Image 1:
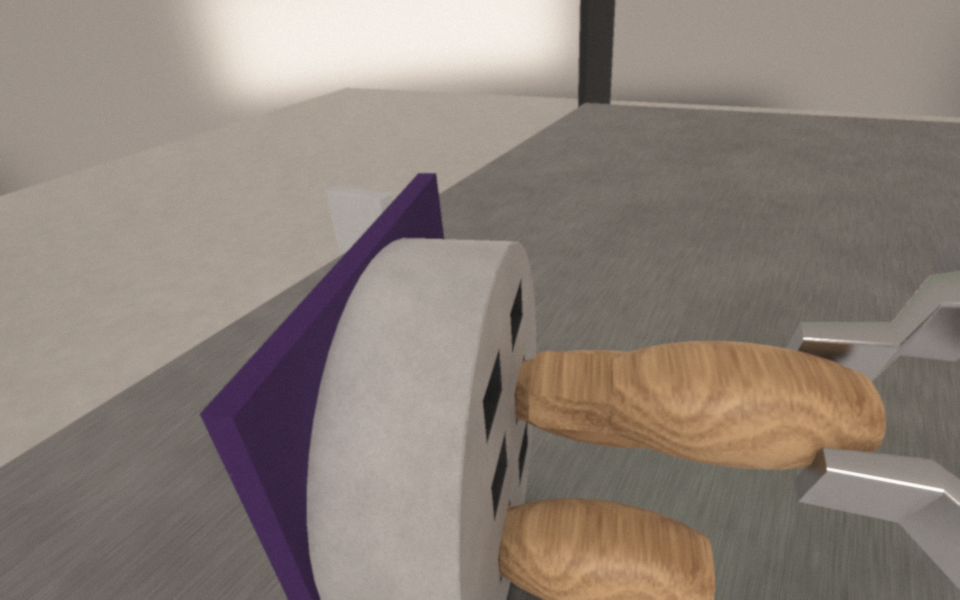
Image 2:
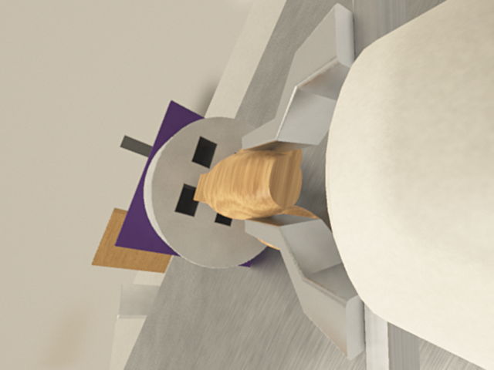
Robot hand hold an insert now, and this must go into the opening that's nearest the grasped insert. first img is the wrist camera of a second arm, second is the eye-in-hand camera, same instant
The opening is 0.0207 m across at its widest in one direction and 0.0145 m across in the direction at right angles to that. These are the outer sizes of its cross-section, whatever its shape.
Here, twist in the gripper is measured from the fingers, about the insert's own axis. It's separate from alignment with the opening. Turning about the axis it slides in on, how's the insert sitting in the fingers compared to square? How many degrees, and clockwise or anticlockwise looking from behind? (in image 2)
19 degrees clockwise

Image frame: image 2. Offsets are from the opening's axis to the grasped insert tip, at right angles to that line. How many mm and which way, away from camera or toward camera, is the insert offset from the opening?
7 mm away from the camera.

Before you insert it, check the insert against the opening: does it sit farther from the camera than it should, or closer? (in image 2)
Farther

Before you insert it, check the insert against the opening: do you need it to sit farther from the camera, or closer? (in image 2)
Closer

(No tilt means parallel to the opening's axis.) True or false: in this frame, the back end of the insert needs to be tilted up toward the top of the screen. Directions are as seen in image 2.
False

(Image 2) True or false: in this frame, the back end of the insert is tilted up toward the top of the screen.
True

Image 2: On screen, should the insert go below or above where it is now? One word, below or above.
below

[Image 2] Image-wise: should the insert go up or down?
Down
